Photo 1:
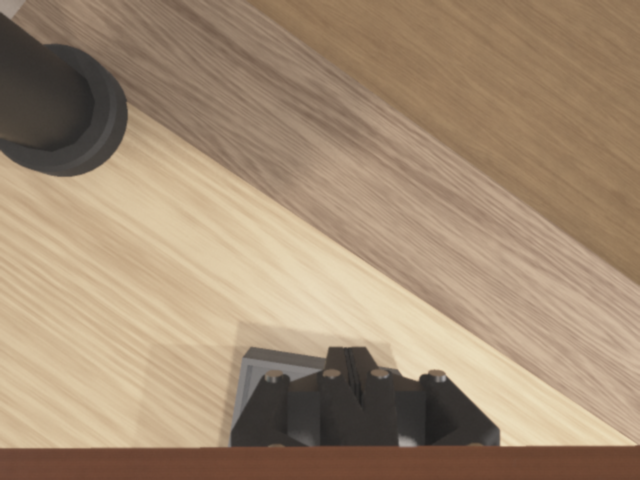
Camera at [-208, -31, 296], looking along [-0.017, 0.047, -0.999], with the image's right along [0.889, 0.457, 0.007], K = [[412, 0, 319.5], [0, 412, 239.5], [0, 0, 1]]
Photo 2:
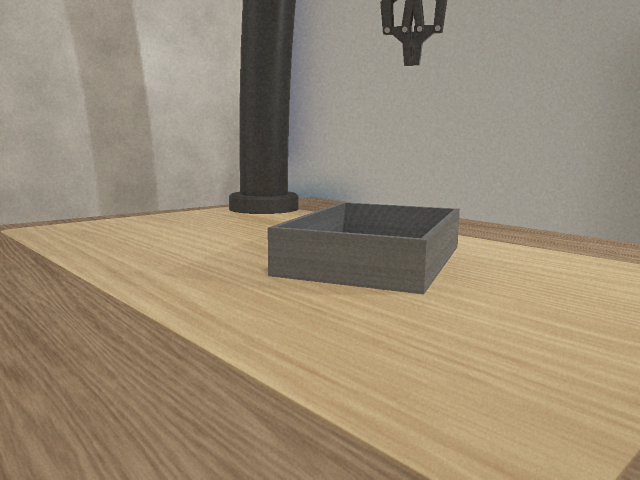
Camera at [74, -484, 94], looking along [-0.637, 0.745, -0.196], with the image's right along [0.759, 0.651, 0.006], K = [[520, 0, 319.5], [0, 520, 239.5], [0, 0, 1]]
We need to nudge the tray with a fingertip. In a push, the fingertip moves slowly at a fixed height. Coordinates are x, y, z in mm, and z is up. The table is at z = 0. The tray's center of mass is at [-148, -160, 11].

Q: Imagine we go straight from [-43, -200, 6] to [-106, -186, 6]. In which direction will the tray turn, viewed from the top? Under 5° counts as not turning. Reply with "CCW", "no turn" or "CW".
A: CW
